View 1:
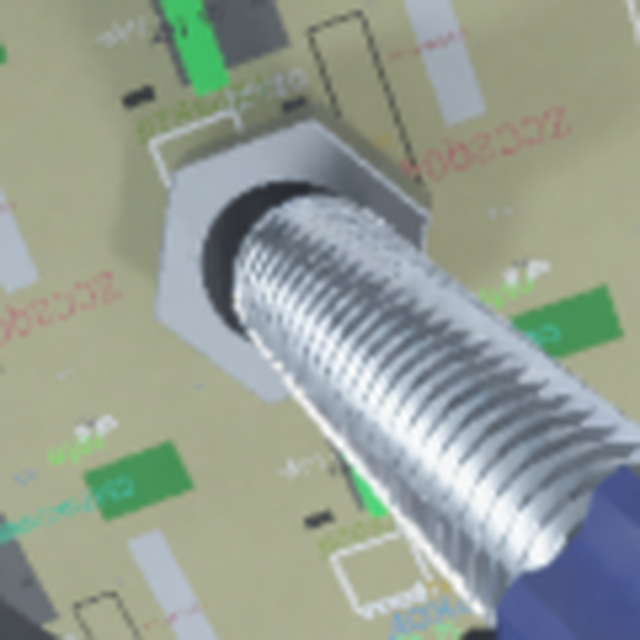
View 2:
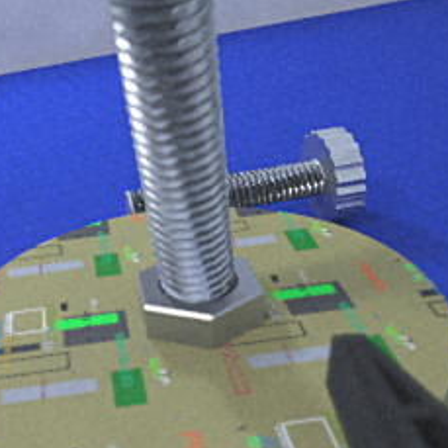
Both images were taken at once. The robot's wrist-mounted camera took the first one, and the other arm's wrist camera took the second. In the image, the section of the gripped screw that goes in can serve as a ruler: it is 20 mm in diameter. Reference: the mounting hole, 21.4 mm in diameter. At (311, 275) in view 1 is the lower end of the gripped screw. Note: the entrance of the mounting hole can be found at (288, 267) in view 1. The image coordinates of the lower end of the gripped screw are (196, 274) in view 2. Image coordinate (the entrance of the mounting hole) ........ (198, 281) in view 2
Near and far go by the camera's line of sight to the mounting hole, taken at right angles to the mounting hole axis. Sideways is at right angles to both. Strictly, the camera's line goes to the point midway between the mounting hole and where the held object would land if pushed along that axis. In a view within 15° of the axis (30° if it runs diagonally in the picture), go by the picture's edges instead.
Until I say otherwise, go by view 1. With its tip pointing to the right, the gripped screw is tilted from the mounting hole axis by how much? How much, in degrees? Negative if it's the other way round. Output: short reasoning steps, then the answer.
Tip at (311, 275)
50 mm back along its center line: (472, 434)
If it were straight, that would be at (271, 466)
The difference has a component of 190.1 px to the right
At about 11.25 px/mm, that's 190.1 / 11.25 = 16.9 mm
Its tail end leans asin(16.9 / 50) = 20° that way, so its tip points to the left
Answer: -20
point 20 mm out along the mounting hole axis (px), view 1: (272, 329)
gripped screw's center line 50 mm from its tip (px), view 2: (177, 129)
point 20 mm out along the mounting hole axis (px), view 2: (194, 213)
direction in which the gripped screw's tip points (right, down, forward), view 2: [0.14, 0.66, 0.73]
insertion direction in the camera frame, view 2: [0.09, 0.89, 0.45]
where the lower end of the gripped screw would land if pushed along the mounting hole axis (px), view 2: (197, 287)
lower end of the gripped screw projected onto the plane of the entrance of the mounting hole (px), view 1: (313, 264)
